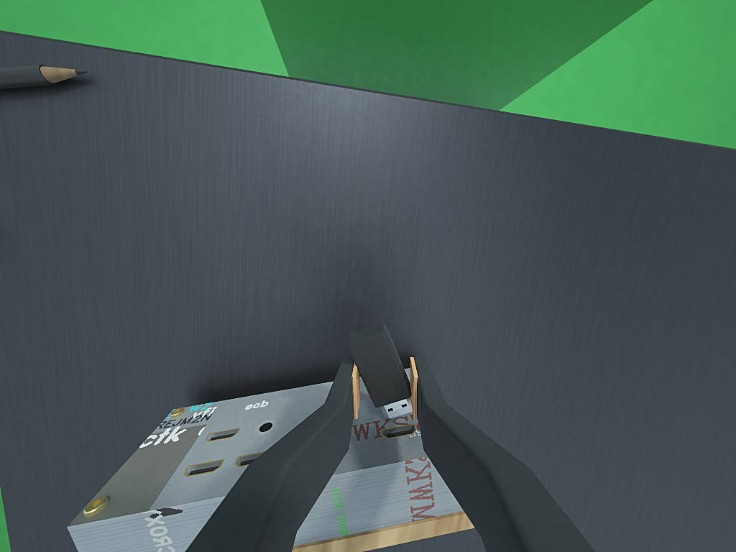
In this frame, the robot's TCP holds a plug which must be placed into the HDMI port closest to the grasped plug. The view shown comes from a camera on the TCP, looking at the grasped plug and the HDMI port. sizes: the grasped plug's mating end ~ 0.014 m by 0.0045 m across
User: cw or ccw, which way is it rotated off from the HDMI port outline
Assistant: cw
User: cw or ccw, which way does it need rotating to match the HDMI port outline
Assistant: ccw
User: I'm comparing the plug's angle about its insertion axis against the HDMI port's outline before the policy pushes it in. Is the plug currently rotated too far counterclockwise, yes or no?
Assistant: No.
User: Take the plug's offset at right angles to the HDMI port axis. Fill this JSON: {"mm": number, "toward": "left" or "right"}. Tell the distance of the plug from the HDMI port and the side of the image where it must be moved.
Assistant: {"mm": 1.6, "toward": "left"}
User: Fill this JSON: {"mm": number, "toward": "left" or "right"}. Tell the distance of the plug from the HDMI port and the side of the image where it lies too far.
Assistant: {"mm": 1.6, "toward": "right"}
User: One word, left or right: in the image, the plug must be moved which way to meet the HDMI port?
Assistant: left
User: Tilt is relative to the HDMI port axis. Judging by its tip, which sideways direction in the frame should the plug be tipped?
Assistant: Left
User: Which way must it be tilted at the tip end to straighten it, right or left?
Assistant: left
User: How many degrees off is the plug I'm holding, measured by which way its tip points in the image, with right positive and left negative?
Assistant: 14.0°
